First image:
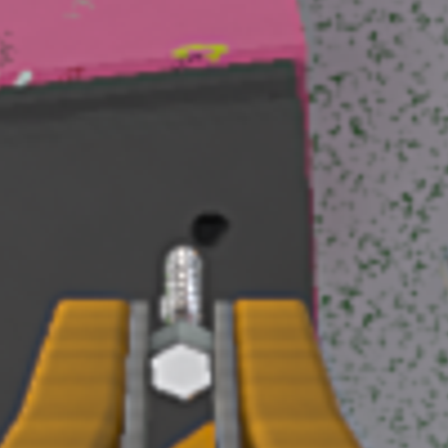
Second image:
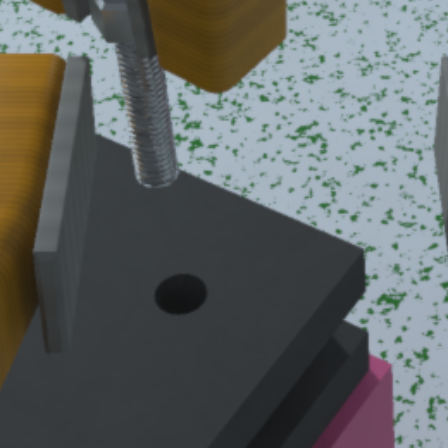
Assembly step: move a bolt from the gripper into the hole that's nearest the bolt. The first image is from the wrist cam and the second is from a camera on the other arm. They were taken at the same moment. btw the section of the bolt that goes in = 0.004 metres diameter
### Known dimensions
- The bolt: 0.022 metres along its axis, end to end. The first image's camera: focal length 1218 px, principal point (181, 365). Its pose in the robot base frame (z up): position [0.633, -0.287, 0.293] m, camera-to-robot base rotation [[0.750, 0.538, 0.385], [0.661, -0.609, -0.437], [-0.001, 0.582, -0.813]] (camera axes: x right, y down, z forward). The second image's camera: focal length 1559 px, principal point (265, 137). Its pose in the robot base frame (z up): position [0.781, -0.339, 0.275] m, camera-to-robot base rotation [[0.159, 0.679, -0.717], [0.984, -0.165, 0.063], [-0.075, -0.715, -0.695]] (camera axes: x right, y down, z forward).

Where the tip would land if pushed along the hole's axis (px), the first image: (183, 211)
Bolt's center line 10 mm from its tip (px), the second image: (145, 91)
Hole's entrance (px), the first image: (210, 230)
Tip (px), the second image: (157, 174)
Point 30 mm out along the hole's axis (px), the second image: (139, 55)
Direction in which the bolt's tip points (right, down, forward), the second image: [0.06, 0.74, 0.67]

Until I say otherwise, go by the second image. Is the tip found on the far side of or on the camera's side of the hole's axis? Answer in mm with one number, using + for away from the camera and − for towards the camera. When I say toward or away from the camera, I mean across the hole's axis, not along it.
+4.2

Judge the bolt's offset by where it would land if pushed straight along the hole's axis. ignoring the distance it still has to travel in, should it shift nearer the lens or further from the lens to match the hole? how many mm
nearer the lens, 4.2 mm
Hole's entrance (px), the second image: (180, 294)
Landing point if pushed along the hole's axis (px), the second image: (173, 261)
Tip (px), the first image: (183, 262)

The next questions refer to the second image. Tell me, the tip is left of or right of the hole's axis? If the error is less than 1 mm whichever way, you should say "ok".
ok
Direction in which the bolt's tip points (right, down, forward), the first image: [0.01, -0.56, 0.83]
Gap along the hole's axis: 12.1 mm

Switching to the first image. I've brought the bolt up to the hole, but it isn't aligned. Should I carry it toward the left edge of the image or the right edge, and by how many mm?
The right edge, 3.3 mm
